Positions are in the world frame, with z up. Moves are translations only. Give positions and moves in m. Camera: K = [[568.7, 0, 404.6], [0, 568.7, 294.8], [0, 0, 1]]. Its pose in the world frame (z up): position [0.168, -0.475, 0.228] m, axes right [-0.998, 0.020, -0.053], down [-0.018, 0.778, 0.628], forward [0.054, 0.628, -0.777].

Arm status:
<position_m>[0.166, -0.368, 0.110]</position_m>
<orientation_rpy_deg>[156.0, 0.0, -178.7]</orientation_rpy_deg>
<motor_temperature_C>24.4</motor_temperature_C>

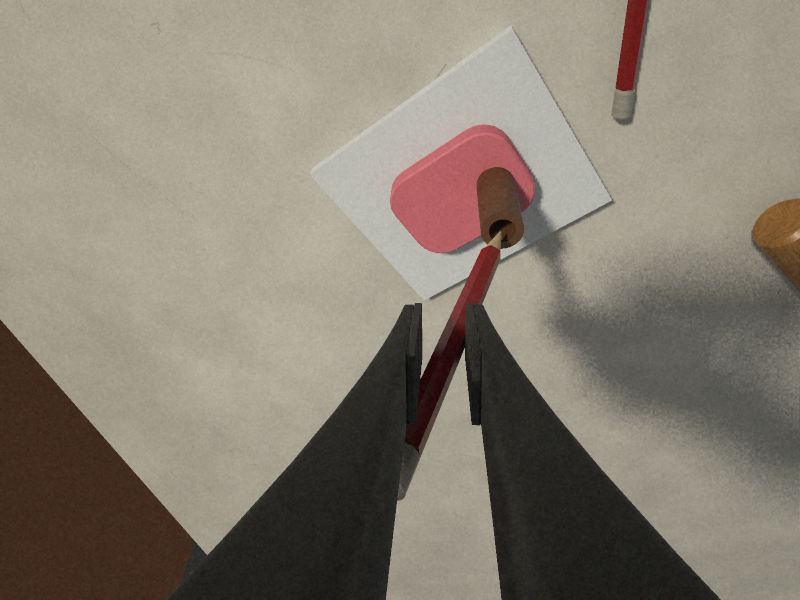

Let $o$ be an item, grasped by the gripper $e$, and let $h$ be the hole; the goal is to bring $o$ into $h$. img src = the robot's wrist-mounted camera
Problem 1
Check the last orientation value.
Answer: [156.0, 0.0, -178.7]
